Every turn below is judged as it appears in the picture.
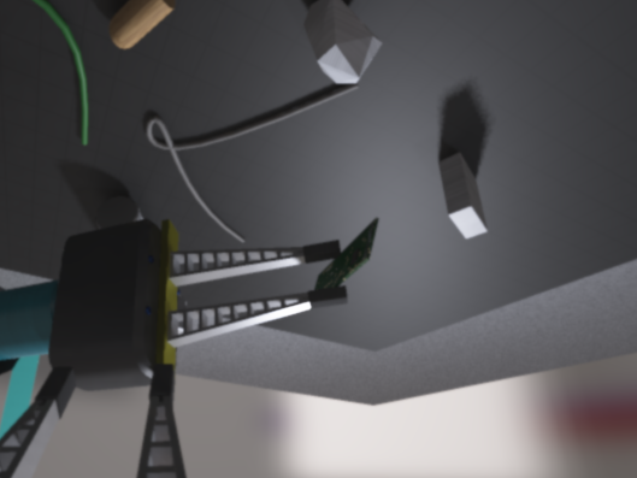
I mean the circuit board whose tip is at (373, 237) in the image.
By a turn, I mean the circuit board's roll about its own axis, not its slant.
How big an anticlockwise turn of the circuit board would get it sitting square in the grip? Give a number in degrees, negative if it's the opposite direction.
19
